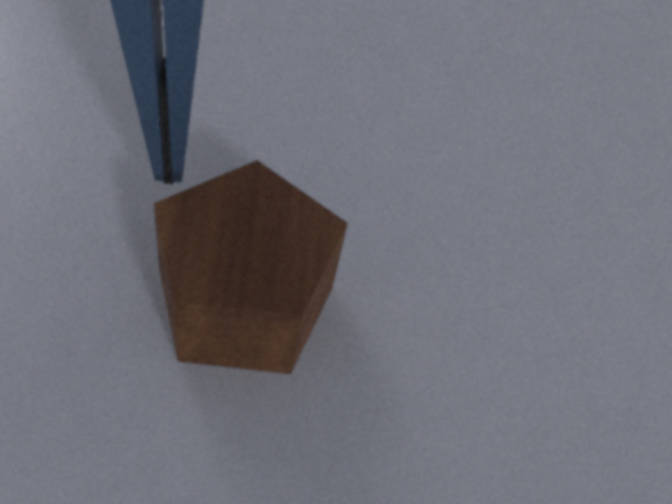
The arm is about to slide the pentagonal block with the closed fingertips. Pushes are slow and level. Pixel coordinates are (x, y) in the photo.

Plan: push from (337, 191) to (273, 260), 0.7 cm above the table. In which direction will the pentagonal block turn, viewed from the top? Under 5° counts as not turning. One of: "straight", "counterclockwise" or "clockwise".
straight
